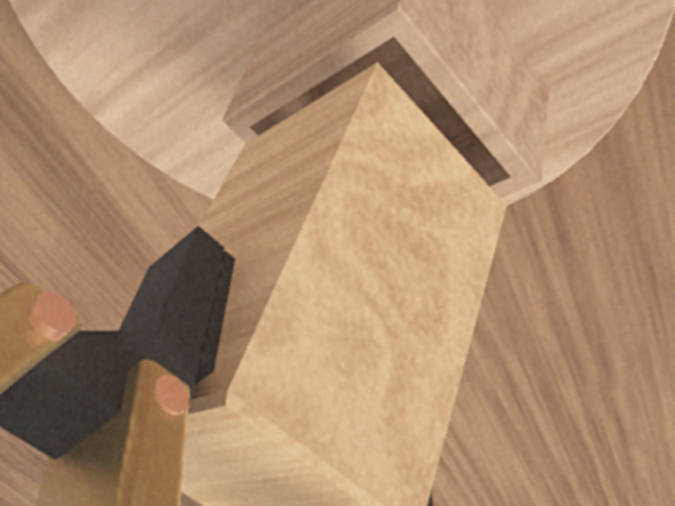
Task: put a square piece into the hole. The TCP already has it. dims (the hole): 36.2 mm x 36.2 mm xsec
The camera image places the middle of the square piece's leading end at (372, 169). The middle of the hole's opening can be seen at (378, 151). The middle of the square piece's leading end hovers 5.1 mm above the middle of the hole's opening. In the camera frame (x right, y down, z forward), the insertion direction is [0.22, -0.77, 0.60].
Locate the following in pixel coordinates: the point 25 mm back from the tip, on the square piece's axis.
(331, 271)
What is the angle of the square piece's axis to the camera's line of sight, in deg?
47.0
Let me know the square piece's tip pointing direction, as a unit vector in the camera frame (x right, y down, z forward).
[0.32, -0.77, 0.55]
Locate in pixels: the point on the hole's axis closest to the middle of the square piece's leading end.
(373, 169)
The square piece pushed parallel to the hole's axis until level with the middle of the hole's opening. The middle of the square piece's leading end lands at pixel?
(377, 151)
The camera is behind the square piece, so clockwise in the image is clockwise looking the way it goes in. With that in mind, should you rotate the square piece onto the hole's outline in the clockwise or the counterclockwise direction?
Rotate it in the clockwise direction.
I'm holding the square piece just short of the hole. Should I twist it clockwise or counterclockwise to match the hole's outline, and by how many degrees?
Clockwise, 2.7 degrees.
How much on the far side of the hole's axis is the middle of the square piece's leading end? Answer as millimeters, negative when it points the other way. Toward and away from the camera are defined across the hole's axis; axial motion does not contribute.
+0.1
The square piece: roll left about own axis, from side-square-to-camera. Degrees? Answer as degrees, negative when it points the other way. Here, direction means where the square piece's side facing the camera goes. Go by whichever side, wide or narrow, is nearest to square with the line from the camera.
-31.7
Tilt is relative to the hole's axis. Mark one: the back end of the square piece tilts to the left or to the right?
left
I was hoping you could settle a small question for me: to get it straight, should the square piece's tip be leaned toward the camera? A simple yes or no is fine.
No
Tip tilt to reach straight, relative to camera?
3.2° away from the camera.
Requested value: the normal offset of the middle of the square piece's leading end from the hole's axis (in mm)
0.1
